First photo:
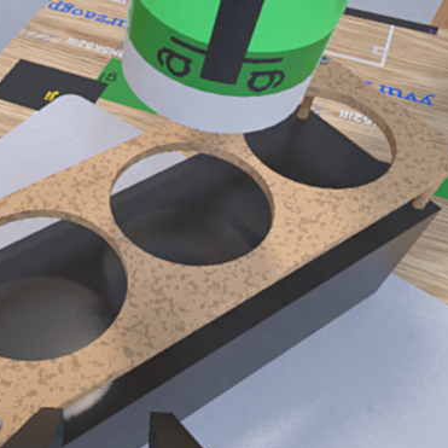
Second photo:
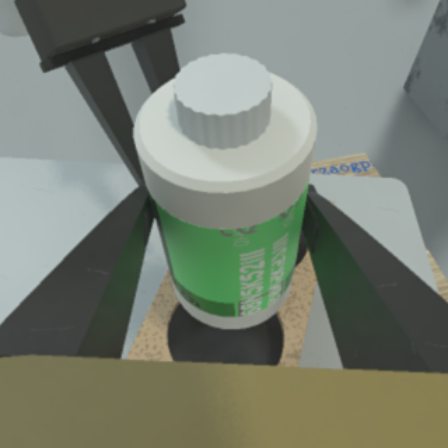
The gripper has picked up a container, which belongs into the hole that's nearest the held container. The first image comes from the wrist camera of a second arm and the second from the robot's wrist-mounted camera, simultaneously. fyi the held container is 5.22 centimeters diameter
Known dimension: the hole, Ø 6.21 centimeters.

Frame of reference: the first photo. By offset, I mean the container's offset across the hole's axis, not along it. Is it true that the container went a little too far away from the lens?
No
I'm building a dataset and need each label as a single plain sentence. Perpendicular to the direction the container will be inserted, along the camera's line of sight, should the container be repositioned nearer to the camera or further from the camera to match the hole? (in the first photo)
It should be repositioned further from the camera.
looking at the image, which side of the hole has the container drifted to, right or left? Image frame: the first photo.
left
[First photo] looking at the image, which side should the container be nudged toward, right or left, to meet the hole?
right
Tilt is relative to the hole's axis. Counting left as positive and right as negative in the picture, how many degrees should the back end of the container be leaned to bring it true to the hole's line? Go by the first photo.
4.4°
